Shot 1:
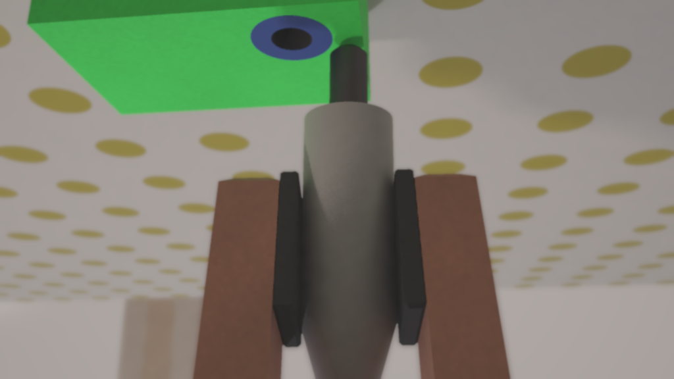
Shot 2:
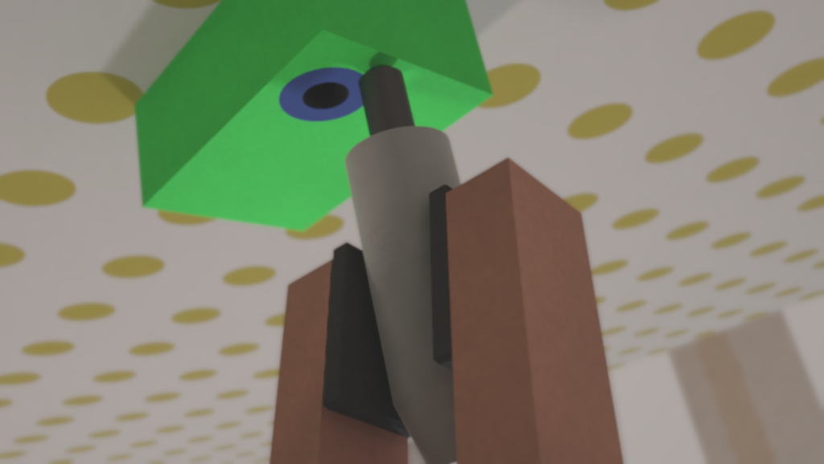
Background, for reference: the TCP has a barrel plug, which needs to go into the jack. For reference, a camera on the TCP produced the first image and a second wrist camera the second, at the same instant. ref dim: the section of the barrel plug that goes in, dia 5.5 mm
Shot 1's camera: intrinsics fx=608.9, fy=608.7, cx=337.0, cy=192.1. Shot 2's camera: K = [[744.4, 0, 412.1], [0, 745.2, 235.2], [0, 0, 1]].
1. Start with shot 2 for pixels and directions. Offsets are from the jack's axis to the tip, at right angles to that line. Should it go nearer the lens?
No

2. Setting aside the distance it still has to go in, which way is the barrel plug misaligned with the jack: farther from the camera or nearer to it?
Nearer

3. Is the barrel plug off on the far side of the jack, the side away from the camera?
No

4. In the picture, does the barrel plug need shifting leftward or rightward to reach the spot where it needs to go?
It needs shifting leftward.

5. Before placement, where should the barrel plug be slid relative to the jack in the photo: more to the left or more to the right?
It should be slid more to the left.

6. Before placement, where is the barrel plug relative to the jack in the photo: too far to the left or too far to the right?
It's too far to the right.

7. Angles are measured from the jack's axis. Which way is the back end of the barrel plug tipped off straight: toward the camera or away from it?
The back end is tipped away from the camera.
